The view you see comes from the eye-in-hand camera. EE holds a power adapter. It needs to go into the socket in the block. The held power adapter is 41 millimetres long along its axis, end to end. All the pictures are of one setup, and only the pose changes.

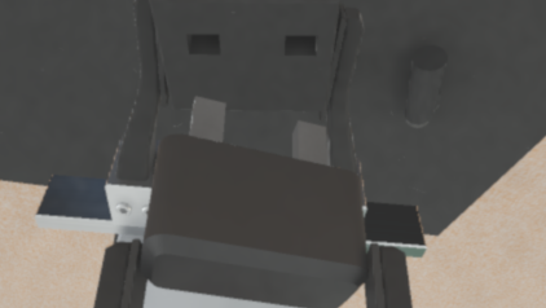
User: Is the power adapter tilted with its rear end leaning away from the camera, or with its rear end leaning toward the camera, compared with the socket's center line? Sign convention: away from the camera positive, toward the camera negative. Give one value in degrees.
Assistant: 0.0
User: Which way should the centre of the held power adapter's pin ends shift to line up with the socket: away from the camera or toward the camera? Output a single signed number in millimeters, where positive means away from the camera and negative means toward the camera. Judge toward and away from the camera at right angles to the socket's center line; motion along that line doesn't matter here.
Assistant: -2.7
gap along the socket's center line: 19.5 mm

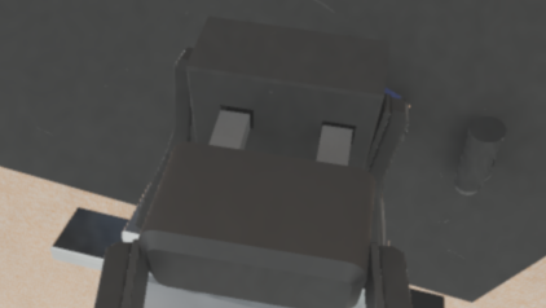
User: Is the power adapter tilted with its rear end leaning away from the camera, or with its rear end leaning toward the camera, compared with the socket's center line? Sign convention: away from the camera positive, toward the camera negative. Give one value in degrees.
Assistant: +0.1
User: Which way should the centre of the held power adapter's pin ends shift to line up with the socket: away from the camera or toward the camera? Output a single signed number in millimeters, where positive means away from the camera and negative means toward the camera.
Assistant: -0.1
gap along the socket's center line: 0.3 mm

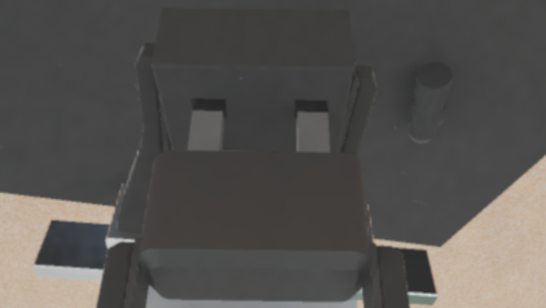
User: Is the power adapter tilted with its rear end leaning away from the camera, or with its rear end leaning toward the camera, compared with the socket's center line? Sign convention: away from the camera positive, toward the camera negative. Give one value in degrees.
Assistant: 0.0
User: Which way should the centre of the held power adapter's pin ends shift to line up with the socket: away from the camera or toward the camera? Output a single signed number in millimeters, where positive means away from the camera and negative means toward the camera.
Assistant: 0.0
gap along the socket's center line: 2.5 mm

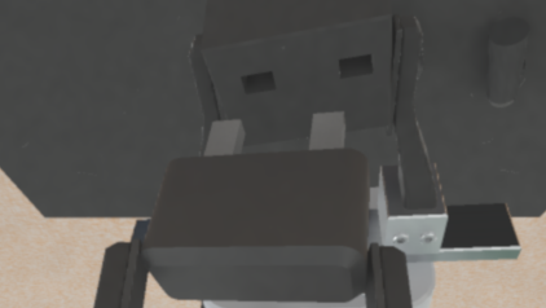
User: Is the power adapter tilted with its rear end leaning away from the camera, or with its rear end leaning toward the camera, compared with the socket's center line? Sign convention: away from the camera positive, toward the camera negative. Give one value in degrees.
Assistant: -2.1
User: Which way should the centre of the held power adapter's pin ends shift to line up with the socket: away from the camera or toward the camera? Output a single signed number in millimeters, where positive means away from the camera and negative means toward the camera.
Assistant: -1.4
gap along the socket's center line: 13.0 mm

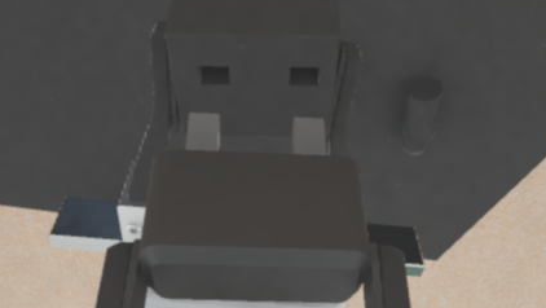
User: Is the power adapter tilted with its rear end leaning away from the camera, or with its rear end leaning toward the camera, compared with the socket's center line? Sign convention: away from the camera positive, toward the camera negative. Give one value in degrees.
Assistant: +1.0
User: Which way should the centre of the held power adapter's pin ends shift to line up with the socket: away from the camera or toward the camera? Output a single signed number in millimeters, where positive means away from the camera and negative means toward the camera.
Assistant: +4.0
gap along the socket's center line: 20.8 mm

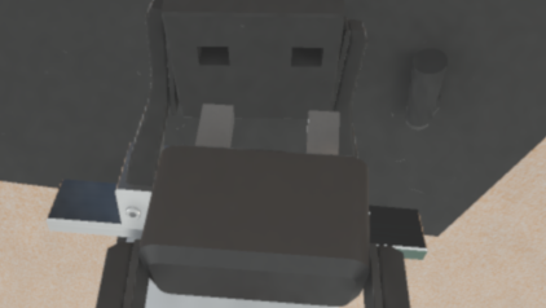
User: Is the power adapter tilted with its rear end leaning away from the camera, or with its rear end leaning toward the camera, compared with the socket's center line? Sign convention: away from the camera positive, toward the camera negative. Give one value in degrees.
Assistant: +2.1
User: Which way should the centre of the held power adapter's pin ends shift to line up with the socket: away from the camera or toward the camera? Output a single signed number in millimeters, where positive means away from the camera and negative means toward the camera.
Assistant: +2.5
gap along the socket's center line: 21.2 mm
